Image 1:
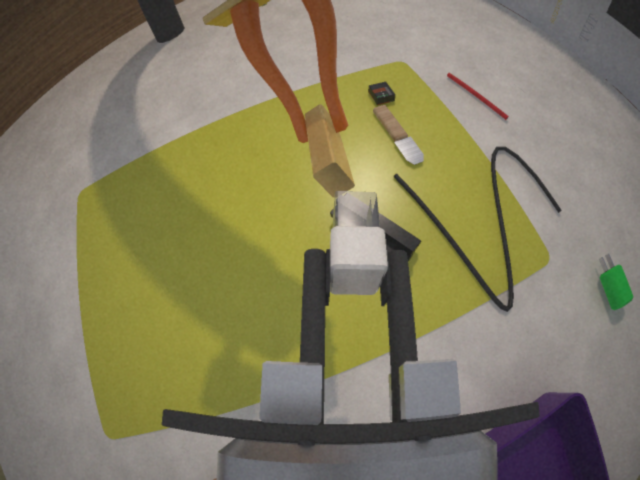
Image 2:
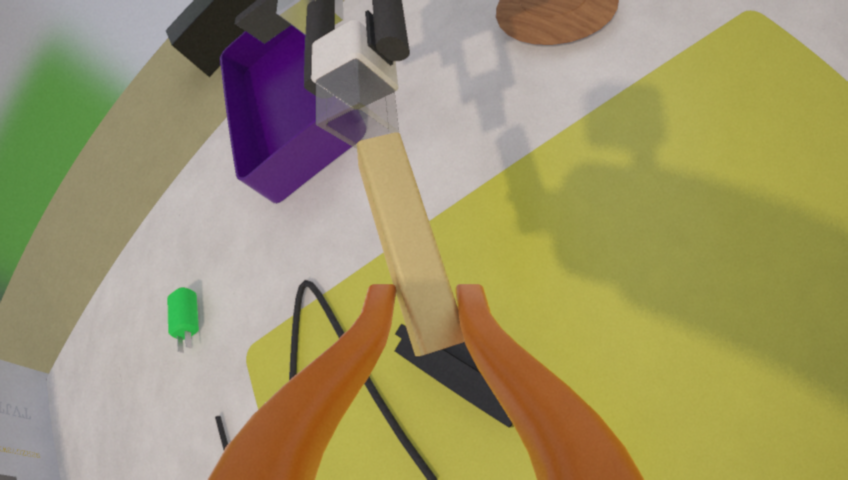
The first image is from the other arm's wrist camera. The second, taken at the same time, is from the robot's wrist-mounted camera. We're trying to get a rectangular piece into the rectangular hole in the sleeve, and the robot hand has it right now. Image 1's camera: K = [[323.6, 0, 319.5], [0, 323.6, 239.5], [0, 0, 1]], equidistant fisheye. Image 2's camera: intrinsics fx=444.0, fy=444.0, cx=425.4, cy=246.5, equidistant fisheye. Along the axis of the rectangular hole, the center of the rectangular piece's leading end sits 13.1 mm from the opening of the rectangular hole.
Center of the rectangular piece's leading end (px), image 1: (334, 180)
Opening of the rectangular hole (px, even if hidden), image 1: (353, 207)
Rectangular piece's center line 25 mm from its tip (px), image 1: (327, 150)
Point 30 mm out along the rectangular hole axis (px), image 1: (351, 160)
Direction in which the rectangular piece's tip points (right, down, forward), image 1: [0.10, 0.76, -0.65]
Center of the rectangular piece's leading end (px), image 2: (378, 151)
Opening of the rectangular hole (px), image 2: (358, 128)
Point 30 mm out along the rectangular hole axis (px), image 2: (364, 214)
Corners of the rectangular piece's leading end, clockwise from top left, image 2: (356, 141), (400, 131), (397, 159), (358, 169)
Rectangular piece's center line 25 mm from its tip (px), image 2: (402, 229)
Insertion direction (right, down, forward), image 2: [-0.12, -0.95, 0.29]
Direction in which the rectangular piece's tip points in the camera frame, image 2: [-0.30, -0.93, 0.21]
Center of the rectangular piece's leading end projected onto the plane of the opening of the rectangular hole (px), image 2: (375, 115)
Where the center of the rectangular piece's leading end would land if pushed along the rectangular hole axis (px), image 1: (334, 203)
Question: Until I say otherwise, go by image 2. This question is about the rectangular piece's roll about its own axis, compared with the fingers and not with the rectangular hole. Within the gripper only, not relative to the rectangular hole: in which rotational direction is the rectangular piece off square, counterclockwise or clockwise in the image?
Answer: Clockwise
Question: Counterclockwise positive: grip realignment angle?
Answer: +7°
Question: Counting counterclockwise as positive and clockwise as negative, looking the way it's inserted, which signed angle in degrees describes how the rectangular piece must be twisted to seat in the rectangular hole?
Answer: 35°
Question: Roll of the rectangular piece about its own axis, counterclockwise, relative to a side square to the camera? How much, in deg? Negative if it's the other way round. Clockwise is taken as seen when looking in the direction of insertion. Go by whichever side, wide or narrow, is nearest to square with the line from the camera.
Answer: -8
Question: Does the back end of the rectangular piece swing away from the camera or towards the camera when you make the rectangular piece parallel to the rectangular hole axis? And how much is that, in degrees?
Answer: Towards, 3°
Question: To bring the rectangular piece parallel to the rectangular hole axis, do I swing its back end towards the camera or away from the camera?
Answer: Towards
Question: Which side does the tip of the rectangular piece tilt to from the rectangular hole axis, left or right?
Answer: Left
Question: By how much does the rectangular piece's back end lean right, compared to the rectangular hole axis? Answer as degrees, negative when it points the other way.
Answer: +11
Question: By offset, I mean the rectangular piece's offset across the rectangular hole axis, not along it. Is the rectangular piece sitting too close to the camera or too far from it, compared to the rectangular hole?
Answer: Too close
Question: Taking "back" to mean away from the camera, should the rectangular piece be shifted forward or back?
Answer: back
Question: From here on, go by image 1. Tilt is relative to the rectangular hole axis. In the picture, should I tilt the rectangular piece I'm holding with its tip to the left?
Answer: Yes
